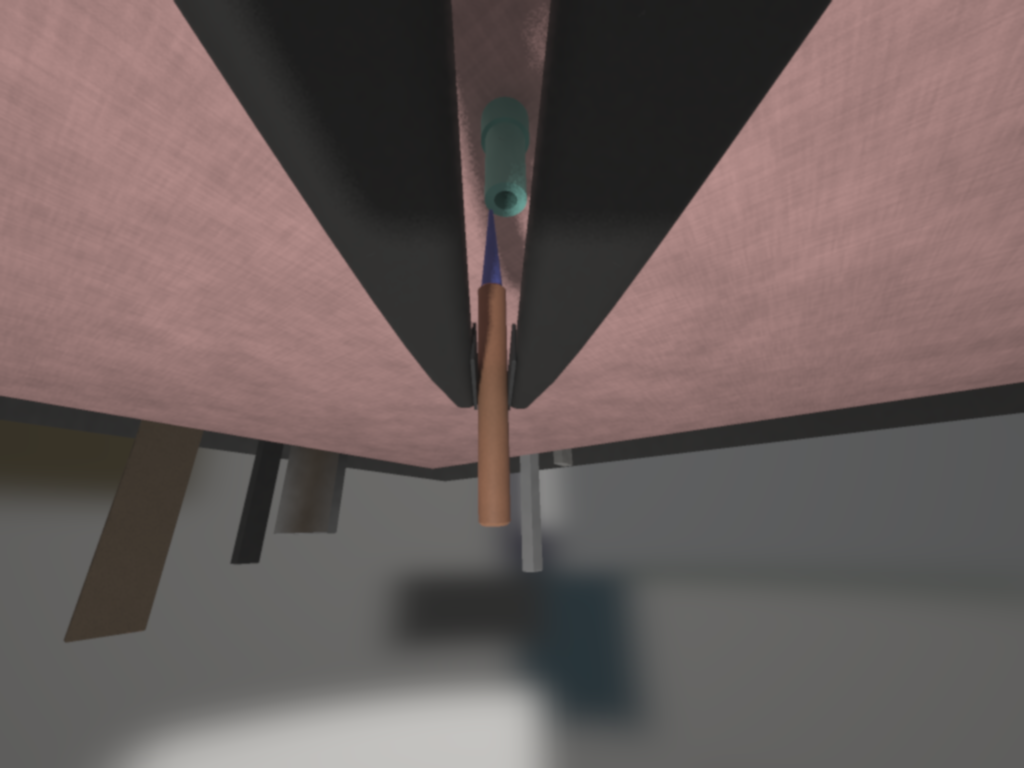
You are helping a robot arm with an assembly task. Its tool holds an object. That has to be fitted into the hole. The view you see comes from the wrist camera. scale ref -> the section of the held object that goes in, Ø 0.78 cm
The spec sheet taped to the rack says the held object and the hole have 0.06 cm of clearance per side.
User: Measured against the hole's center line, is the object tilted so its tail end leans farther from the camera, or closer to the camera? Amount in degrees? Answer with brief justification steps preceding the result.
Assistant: If it were straight, the object would be seen about 44° from end-on
It's seen about 52° from end-on
Its tail end leans 52 - 44 = 8° farther from the camera, so its tip points closer to the camera
Answer: Farther, 8 degrees

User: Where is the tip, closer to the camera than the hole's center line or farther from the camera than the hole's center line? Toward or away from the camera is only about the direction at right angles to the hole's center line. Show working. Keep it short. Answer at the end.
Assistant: Tip at (490, 210), hole at (505, 200)
Gap along the axis ≈ 8.3 mm
Pushed straight in, it lands at (491, 194)
Its miss has a component of 6.0 px closer to the camera
Scale that way ≈ 2.12 px/mm
Offset = 6.0 / 2.12 = 2.8 mm
Answer: Closer

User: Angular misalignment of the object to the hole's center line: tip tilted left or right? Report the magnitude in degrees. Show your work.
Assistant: Tip at (490, 210)
50 mm back along its center line: (492, 336)
If it were straight, that would be at (489, 327)
The difference has a component of 2.1 px right
At about 2.97 px/mm, that's 2.1 / 2.97 = 0.7 mm
Its tail end leans asin(0.7 / 50) = 1° that way, so its tip points left
Answer: Left, 1 degree
